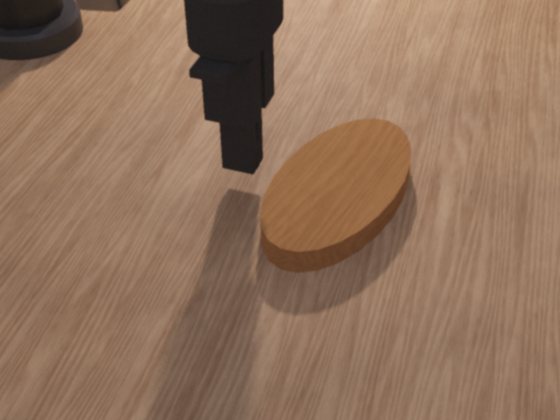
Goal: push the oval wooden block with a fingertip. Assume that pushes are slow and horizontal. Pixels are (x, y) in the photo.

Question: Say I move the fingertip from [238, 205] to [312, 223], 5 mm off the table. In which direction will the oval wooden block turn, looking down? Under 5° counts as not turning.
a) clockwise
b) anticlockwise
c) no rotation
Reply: b

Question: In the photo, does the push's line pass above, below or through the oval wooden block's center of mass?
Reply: Below it

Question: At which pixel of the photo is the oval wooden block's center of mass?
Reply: [338, 189]
